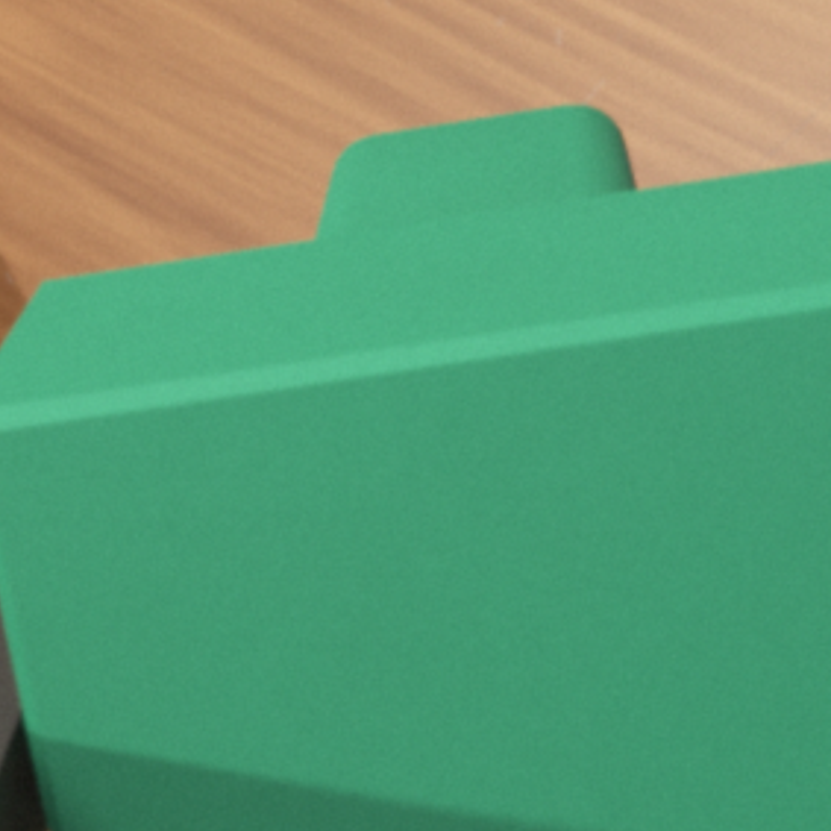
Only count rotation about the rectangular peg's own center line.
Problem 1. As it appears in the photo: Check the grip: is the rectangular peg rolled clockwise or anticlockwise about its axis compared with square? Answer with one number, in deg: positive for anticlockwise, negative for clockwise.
+9
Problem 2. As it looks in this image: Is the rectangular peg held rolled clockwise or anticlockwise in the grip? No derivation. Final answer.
anticlockwise
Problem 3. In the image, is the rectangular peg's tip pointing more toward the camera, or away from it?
away
